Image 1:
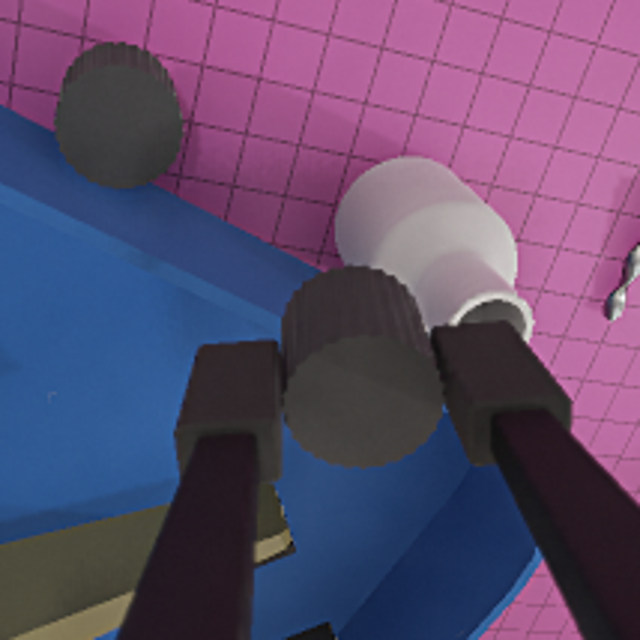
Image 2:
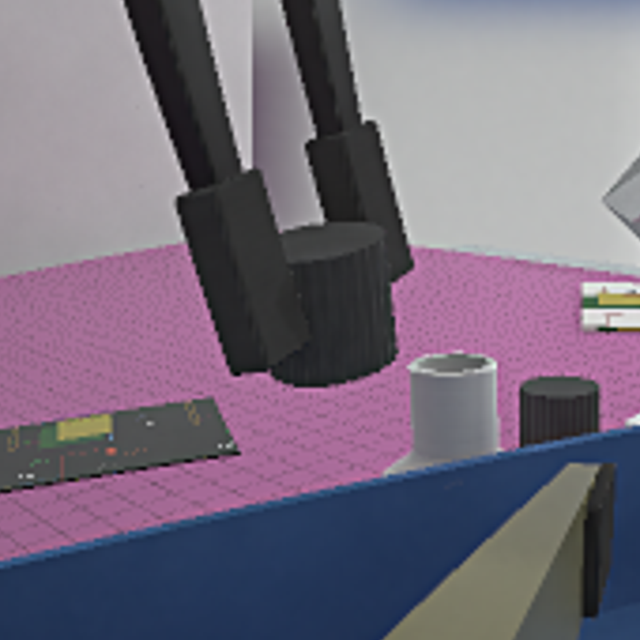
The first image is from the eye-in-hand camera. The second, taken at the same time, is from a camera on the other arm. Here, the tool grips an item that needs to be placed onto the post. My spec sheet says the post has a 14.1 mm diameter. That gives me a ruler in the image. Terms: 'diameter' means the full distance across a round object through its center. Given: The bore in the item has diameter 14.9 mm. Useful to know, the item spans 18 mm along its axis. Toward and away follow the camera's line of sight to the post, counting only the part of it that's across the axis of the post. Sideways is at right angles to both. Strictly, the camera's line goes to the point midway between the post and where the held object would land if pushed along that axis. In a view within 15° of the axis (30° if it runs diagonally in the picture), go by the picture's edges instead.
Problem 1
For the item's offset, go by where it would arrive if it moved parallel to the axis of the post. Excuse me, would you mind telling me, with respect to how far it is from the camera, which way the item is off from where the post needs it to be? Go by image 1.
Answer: Too near the camera
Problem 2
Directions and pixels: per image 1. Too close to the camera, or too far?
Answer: Too close.
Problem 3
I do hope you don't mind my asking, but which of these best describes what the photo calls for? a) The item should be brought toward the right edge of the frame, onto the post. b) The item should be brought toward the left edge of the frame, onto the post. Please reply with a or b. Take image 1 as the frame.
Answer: a
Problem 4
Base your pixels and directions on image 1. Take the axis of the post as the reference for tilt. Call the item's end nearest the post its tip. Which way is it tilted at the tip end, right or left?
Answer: right
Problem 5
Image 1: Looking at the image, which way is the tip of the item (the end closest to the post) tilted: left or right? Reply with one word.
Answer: right
